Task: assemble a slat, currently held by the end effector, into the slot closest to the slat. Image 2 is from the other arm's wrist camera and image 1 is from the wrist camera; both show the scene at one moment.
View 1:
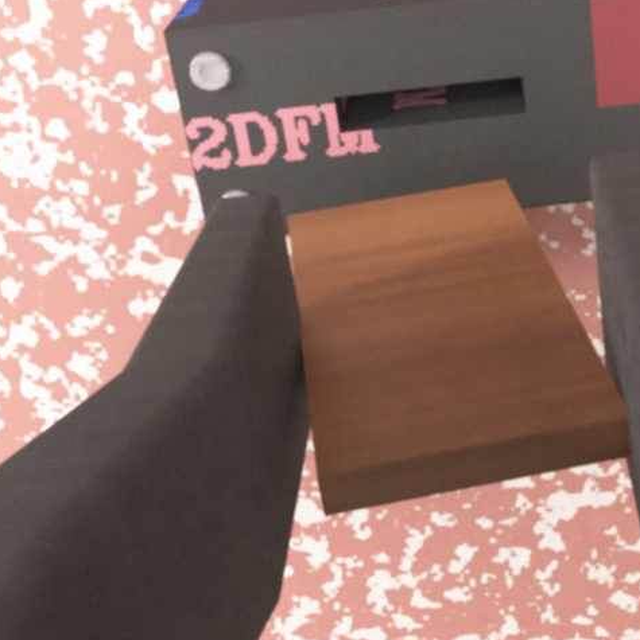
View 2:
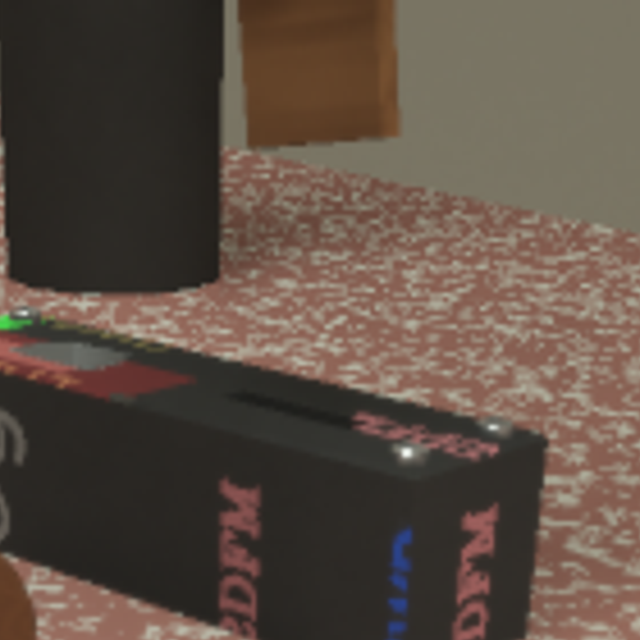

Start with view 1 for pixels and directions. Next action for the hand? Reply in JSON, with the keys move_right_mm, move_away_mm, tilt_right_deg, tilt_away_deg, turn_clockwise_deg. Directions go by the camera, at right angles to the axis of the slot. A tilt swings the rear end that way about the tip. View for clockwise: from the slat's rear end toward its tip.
{"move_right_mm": 2.9, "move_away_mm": -0.8, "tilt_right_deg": -9, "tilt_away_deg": 1, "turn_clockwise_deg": 0}
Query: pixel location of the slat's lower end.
(399, 212)
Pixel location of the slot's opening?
(430, 105)
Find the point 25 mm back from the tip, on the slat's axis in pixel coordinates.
(431, 314)
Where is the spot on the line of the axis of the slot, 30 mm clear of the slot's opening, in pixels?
(427, 188)
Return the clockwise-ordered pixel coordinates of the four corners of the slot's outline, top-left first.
(333, 97), (523, 76), (526, 112), (339, 133)
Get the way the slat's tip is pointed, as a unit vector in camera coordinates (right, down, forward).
[-0.18, -0.42, 0.89]
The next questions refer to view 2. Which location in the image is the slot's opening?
(295, 409)
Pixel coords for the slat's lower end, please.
(322, 143)
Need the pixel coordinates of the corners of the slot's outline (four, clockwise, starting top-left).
(220, 397), (243, 391), (372, 423), (349, 429)
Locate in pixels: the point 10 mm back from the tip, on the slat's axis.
(317, 59)
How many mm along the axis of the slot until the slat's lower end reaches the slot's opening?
36 mm
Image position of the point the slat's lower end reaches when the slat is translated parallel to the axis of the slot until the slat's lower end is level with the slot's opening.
(311, 413)
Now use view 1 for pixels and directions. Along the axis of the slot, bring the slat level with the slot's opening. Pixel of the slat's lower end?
(408, 109)
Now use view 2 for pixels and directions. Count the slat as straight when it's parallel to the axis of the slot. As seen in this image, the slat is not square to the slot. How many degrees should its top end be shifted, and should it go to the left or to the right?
6 degrees, to the right
